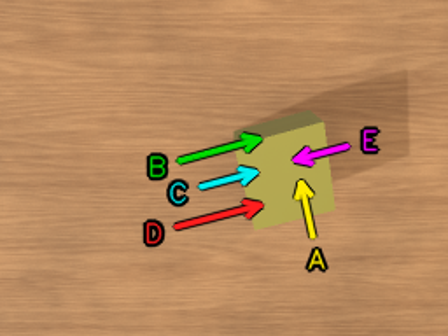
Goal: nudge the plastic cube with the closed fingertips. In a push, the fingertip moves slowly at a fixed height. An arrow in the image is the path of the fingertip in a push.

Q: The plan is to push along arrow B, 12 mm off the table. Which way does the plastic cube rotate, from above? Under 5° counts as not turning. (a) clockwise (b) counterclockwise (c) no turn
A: a
